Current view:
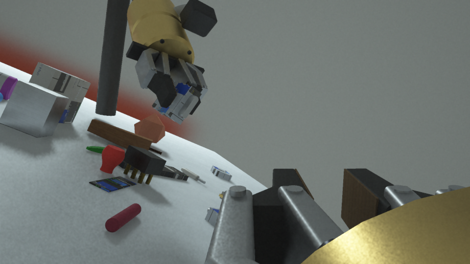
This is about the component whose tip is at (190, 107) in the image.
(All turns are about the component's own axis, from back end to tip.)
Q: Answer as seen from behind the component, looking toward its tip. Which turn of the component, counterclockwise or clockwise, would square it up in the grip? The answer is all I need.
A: clockwise
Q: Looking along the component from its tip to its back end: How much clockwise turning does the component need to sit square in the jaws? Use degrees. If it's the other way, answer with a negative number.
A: -19
